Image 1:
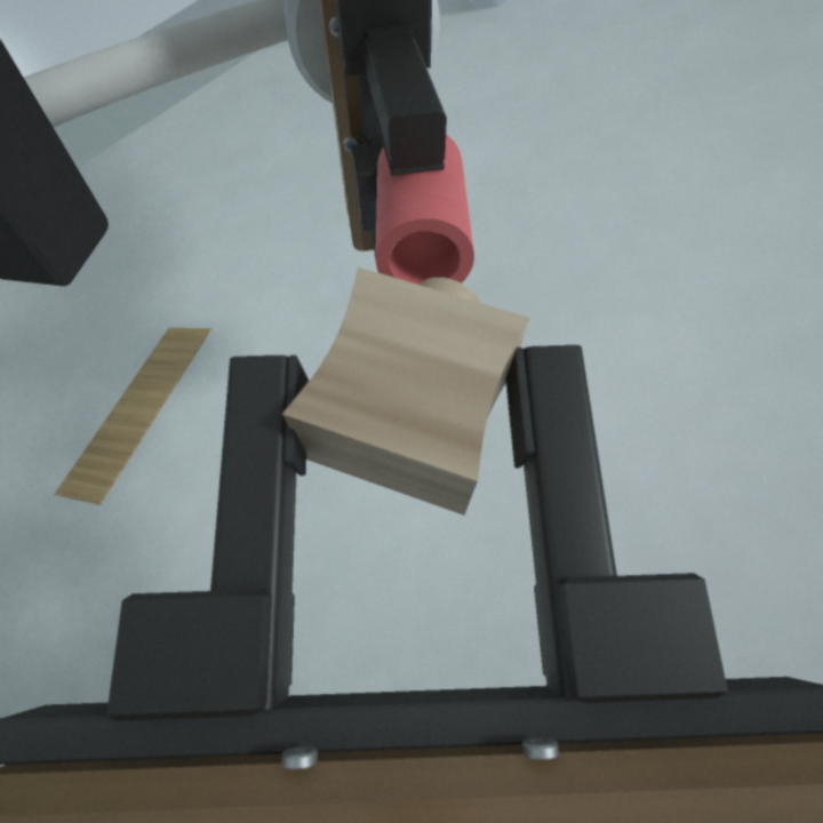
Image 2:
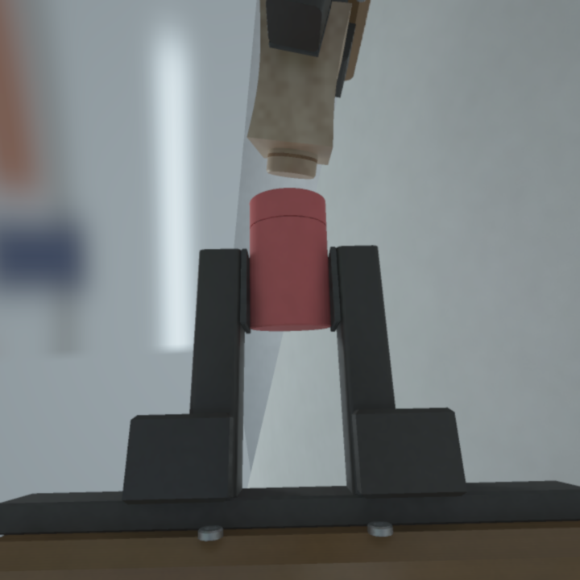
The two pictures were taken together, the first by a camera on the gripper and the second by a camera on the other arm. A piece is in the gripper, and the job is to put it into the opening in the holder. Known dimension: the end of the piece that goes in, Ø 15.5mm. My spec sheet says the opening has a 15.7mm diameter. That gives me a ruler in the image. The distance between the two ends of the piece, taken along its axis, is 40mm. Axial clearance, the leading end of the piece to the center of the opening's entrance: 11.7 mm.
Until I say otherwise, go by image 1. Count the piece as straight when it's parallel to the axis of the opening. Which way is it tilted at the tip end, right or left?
right
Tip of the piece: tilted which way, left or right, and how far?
22° to the right
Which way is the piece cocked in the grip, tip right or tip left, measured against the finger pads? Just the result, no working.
Right
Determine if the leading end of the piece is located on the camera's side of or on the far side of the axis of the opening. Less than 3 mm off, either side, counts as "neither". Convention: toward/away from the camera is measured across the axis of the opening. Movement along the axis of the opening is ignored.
neither
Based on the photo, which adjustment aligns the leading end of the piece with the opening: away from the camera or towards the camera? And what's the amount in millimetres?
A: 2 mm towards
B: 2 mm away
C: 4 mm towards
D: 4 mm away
A
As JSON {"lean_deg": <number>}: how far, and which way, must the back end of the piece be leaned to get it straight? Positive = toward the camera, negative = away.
{"lean_deg": 7}
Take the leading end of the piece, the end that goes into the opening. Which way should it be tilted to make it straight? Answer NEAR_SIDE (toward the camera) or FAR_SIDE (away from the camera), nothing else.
FAR_SIDE
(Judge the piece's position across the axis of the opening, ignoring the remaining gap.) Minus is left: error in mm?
5 mm
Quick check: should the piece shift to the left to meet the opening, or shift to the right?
It should shift to the left.
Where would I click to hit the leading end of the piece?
(449, 301)
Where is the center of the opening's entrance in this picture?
(424, 261)
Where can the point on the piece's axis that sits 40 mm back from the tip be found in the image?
(381, 467)
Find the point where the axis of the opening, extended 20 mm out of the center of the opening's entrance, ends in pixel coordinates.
(428, 326)
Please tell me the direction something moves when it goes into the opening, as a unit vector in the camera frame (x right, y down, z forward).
[-0.02, -0.83, 0.55]
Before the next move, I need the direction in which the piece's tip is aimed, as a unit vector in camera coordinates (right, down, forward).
[0.34, -0.85, 0.40]
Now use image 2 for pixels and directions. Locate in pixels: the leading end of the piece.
(290, 175)
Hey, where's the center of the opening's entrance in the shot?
(287, 204)
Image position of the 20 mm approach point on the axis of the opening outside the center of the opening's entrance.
(286, 142)
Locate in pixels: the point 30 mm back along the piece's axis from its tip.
(302, 71)
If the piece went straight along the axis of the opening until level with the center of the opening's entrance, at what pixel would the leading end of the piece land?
(291, 210)
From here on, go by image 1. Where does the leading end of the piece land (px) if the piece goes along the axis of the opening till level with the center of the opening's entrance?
(446, 264)
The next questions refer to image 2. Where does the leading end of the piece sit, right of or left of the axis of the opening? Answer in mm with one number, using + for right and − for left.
1
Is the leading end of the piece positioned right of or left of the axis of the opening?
Right
